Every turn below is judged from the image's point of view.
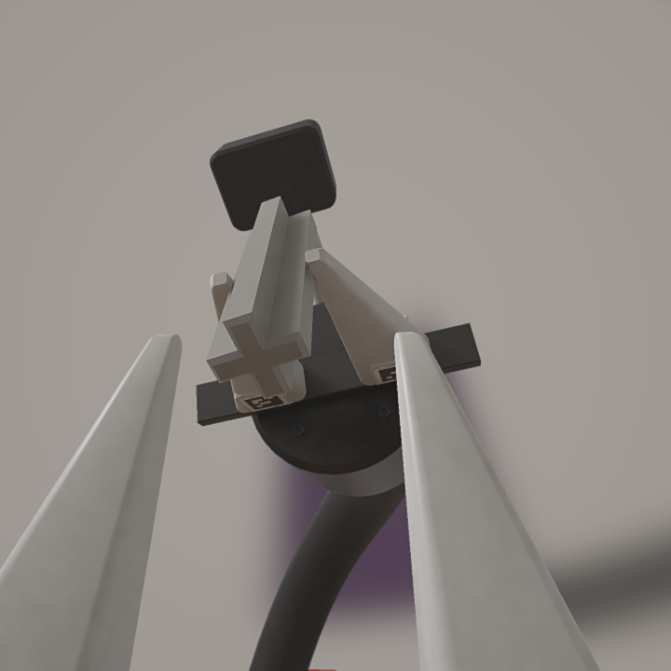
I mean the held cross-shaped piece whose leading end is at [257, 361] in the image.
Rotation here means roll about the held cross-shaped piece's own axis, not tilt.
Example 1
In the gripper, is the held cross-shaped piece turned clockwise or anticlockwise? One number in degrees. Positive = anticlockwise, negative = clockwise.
5
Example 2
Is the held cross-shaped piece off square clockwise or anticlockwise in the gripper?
anticlockwise
